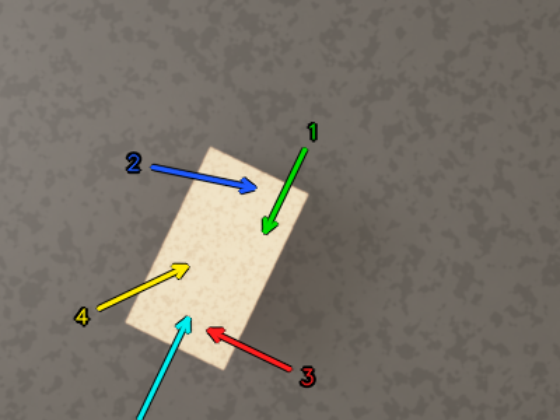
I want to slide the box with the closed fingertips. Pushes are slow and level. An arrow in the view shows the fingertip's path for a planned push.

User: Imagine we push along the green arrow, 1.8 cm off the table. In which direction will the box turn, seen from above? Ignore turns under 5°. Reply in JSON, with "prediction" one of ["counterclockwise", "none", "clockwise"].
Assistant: {"prediction": "clockwise"}
